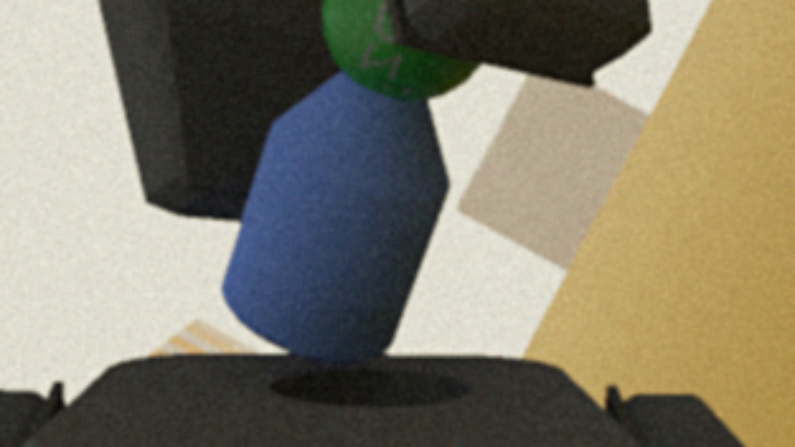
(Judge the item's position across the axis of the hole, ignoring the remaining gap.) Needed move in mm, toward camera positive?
8 mm
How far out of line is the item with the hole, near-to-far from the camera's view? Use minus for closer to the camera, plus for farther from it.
+8 mm
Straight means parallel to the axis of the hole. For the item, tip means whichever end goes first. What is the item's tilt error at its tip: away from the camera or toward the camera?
The tip is off by 21° away from the camera.
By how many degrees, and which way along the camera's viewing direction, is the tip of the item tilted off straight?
21° away from the camera
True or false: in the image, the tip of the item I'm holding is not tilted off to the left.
False
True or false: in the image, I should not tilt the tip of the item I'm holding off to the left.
True
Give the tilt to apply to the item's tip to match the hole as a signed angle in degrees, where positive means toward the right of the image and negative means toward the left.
+17°
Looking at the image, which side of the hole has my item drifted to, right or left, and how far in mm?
Left, 4 mm
